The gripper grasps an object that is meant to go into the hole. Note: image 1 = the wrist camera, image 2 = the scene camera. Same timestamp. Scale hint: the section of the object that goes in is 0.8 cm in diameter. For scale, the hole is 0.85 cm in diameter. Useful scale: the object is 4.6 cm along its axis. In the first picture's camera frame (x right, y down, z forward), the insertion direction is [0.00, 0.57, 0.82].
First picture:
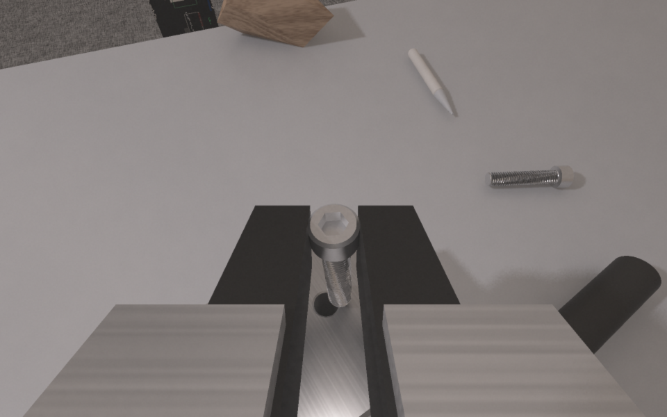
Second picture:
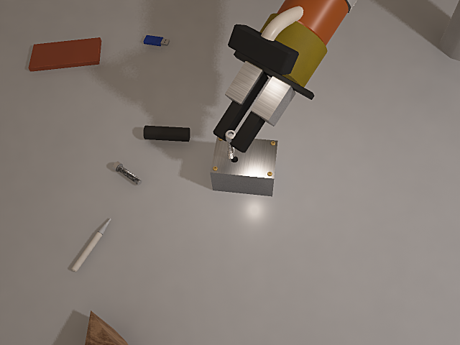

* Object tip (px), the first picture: [339, 296]
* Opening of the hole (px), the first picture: [326, 303]
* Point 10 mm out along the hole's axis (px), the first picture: [325, 292]
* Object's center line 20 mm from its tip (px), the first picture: [337, 270]
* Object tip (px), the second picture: [230, 156]
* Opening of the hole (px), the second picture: [234, 159]
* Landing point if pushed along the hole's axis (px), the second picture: [230, 158]
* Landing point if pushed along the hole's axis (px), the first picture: [339, 299]
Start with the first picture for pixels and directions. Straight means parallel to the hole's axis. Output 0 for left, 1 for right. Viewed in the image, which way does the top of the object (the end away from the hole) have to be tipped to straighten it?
1
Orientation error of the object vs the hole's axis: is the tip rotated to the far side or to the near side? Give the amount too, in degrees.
1 degree to the far side
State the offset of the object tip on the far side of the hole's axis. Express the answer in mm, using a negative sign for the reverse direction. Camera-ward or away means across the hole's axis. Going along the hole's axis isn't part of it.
1.4
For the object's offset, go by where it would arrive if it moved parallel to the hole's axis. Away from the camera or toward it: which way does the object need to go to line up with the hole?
toward
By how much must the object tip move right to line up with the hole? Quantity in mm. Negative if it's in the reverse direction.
-4.7
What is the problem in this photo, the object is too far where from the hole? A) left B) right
B
